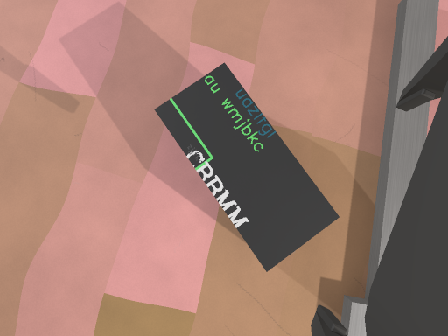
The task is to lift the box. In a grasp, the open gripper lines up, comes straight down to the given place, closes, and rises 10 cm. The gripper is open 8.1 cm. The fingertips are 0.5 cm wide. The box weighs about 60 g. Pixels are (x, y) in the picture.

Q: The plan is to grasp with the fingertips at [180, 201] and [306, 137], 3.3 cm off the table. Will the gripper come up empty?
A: No.
